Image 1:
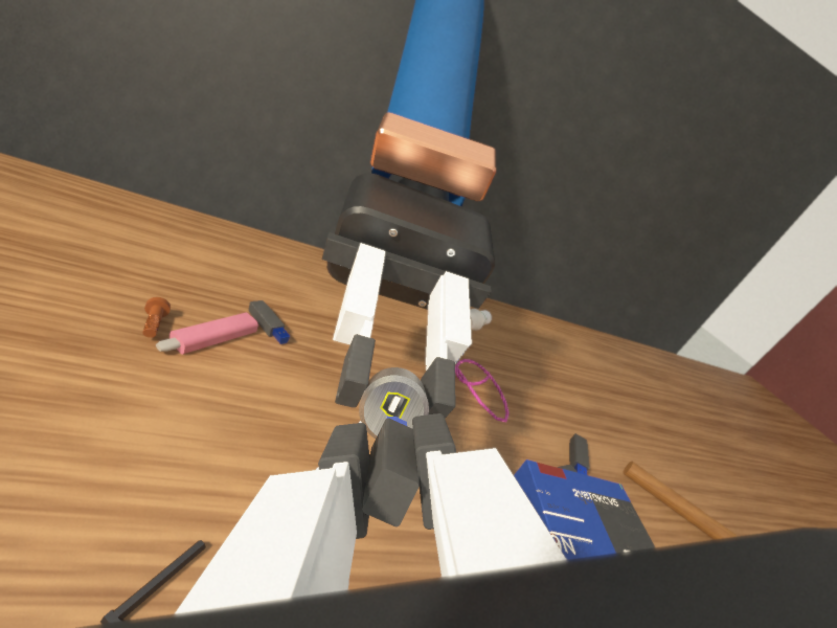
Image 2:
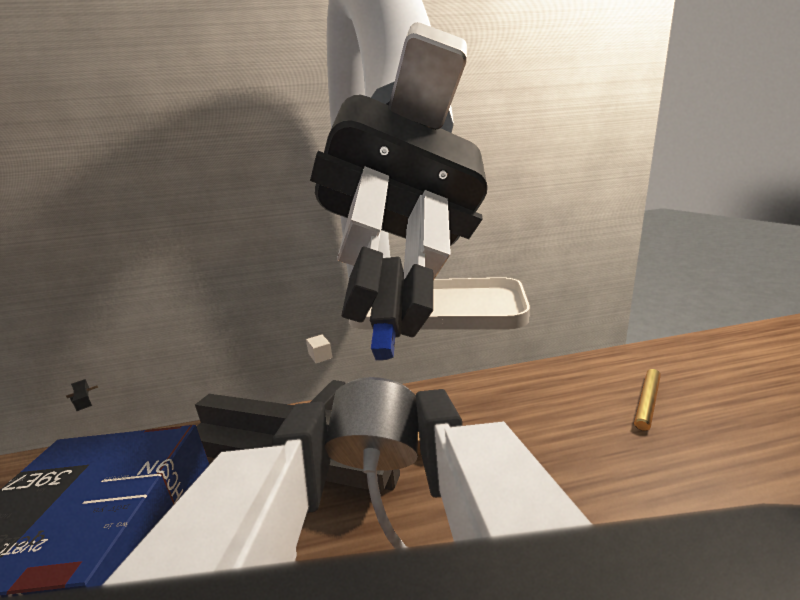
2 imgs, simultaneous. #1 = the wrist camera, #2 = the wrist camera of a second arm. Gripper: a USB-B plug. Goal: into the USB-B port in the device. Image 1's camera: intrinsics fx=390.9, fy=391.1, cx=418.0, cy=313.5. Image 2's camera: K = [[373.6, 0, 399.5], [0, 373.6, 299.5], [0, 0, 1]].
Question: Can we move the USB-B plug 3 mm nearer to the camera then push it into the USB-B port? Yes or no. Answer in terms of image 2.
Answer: Yes. It's already straight, so go ahead.
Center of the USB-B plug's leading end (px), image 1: (392,427)
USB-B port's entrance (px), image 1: (394,404)
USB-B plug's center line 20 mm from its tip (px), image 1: (392,449)
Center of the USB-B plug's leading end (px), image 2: (382,354)
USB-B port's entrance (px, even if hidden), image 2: (378,392)
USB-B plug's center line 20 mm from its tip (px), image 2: (386,313)
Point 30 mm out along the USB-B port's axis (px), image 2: (386,322)
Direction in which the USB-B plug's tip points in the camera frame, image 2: [-0.06, 0.73, -0.68]
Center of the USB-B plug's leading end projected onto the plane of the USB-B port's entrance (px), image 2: (377,396)
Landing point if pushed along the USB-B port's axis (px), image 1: (393,412)
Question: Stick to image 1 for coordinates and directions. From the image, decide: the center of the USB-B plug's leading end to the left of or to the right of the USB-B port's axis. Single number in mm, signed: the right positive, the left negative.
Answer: 0
